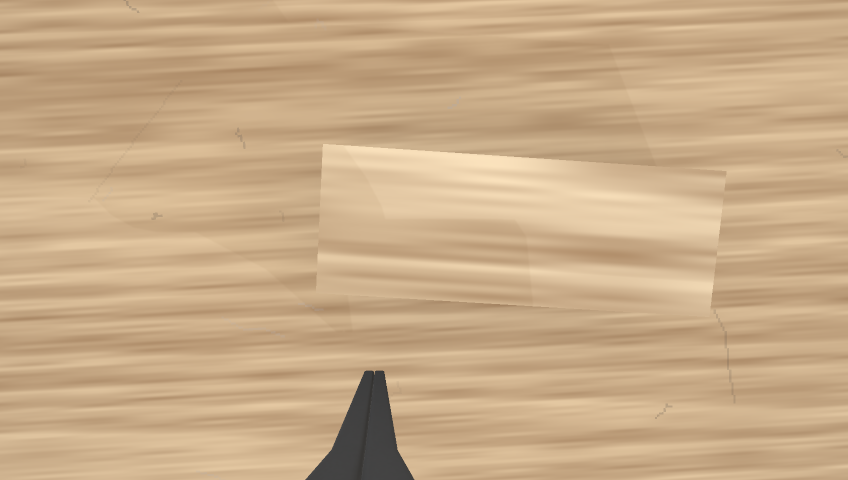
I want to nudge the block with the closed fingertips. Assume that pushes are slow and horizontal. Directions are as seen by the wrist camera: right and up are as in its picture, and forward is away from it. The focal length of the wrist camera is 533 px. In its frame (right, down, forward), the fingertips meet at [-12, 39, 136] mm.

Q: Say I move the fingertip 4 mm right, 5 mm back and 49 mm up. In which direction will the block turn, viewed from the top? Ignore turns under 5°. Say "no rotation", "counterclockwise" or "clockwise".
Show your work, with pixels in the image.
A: The push goes from [375, 394] to [391, 201].
In the image, it goes mostly up.
The center of mass is at [507, 227].
The push's line passes left of the center of mass.
Pushing up, left of the center of mass, turns it clockwise.
Answer: clockwise
